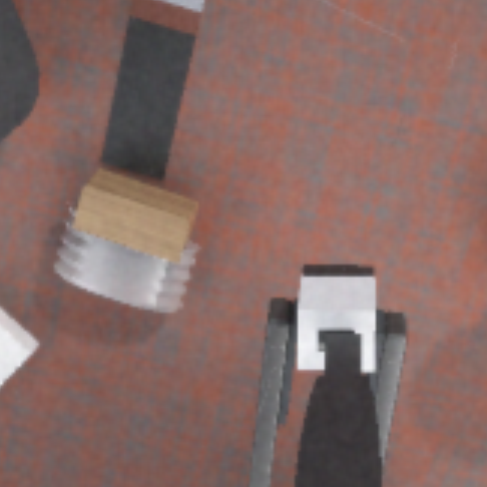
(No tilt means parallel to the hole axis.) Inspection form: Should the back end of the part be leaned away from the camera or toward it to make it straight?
The back end should be leaned 6° toward the camera.

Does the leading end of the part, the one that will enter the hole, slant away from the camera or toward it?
toward

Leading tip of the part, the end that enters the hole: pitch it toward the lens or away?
Away

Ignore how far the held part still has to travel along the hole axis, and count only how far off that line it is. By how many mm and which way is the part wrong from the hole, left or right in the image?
2 mm right

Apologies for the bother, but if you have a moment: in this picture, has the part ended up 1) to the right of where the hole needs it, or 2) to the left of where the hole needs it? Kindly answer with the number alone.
1

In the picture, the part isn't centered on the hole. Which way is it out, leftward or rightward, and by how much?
Rightward, 2 mm
